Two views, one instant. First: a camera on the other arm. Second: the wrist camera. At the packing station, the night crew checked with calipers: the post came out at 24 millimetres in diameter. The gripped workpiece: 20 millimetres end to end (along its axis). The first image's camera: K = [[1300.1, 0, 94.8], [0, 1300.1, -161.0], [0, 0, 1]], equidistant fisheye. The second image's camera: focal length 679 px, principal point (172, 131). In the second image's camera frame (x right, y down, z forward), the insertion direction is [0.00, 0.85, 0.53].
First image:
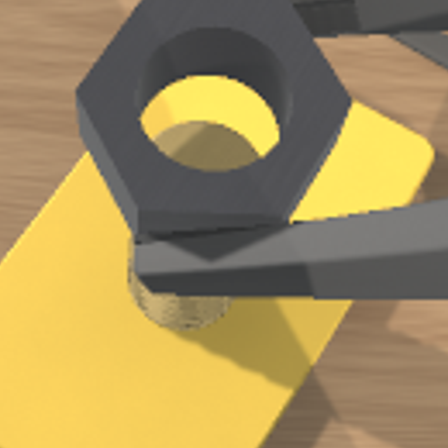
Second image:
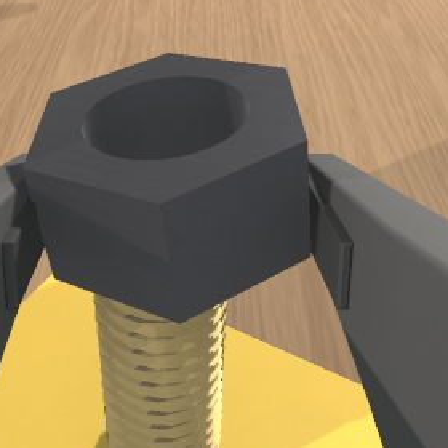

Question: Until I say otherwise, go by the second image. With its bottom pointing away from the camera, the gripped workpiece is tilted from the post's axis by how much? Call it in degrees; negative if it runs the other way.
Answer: -1

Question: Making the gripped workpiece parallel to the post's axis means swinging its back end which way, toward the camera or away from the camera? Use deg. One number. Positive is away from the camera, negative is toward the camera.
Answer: -1

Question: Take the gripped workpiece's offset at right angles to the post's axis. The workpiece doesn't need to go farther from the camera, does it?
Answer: Yes, it does.

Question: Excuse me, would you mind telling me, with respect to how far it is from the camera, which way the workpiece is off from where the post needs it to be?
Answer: Too near the camera

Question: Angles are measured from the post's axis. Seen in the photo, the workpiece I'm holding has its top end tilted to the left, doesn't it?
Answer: Yes

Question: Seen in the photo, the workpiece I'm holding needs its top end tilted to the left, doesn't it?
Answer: No
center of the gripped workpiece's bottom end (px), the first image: (208, 141)
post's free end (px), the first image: (200, 176)
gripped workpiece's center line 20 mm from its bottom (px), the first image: (214, 98)
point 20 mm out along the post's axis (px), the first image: (209, 123)
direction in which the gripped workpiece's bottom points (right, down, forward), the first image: [0.03, 0.55, 0.83]
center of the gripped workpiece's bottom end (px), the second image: (181, 222)
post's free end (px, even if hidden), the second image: (160, 250)
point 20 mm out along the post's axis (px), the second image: (158, 151)
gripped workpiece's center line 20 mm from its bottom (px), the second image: (165, 116)
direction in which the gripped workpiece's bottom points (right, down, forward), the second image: [0.13, 0.86, 0.50]
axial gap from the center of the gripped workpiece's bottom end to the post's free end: 0.007 m
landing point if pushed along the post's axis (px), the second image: (181, 253)
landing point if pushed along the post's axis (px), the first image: (205, 158)

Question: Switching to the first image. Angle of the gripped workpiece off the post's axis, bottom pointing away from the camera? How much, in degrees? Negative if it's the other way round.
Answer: +7

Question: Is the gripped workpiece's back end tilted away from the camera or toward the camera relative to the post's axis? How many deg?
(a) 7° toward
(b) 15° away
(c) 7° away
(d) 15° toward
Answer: a
